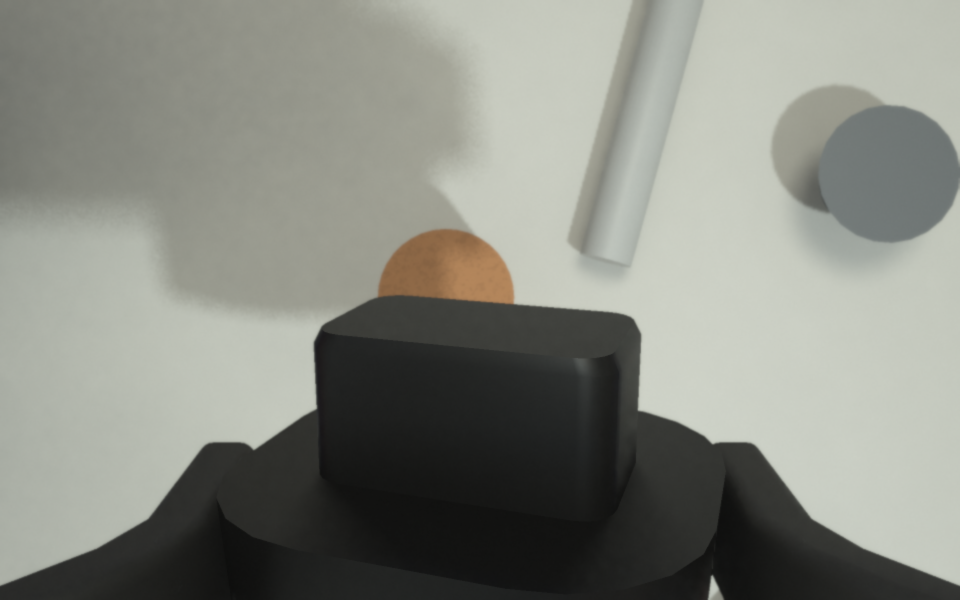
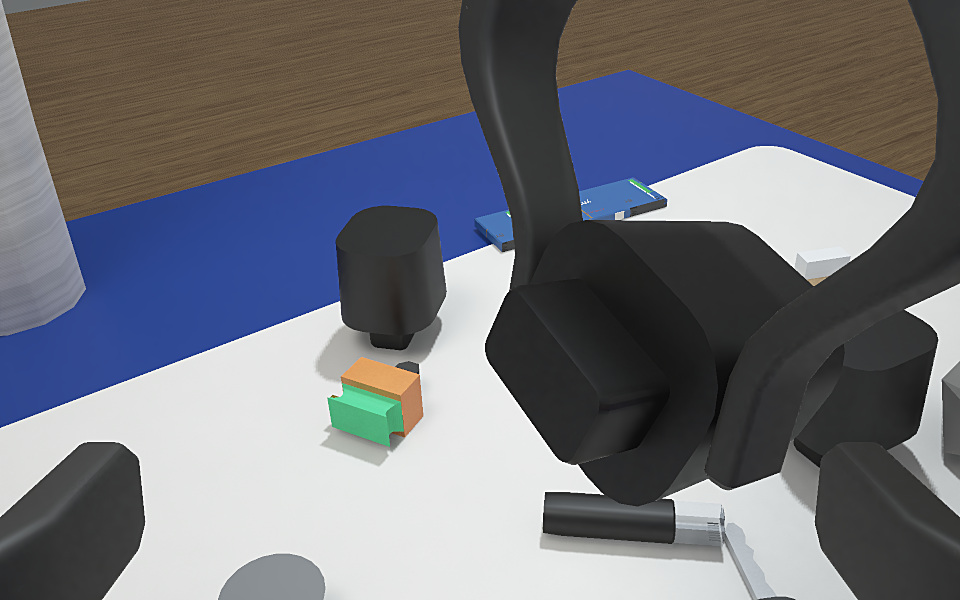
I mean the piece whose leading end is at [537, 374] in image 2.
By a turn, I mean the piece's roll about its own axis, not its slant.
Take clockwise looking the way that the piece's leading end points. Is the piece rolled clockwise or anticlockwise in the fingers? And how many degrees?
anticlockwise, 19°
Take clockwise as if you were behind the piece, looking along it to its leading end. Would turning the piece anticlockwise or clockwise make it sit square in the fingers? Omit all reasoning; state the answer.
clockwise
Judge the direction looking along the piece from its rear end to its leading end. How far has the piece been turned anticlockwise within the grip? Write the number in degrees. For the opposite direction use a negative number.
19
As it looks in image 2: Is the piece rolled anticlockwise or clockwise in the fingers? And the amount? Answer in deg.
clockwise, 19°
